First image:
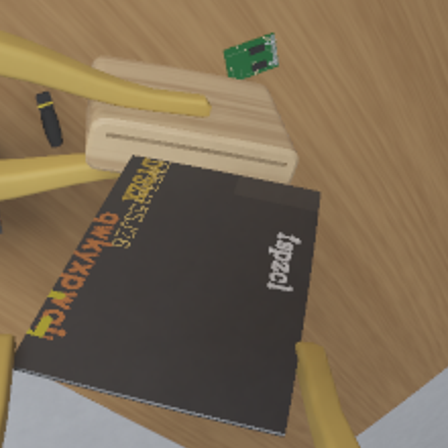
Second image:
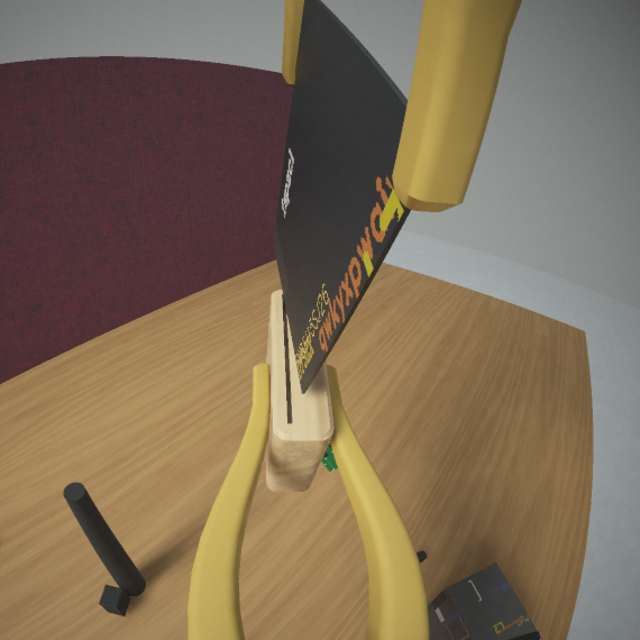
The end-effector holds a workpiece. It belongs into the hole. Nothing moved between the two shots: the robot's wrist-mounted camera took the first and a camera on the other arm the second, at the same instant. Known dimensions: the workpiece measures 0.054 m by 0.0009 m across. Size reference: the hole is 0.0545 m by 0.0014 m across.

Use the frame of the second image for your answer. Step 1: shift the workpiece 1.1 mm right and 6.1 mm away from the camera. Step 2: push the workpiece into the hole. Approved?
No. That move goes the wrong way. Swing the workpiece's tail end 4° left and 18° away from the camera, pivoting on its tip. Roll it 9° clockwise, as seen from its tail end. Move the workpiece 1.1 mm right and 6.1 mm toward the camera. Then guide it straight in.

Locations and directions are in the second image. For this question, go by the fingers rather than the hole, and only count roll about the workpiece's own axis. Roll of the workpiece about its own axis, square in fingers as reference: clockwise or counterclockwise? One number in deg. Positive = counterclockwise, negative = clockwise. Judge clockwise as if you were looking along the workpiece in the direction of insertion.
2
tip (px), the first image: [225, 173]
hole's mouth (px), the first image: [199, 149]
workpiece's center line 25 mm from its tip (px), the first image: [208, 221]
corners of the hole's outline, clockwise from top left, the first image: [109, 133], [284, 162], [283, 166], [109, 137]
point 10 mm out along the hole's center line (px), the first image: [203, 167]
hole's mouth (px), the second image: [286, 349]
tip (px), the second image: [287, 311]
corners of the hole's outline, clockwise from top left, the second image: [281, 295], [285, 295], [292, 420], [287, 420]
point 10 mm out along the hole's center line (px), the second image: [289, 328]
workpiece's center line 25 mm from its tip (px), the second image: [298, 267]
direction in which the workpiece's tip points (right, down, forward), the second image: [-0.05, 0.40, 0.92]
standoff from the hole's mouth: 11.4 mm
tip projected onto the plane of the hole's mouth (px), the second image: [285, 335]
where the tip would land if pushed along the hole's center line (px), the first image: [220, 152]

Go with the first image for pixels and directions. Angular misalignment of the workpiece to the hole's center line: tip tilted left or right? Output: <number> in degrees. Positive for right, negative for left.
17
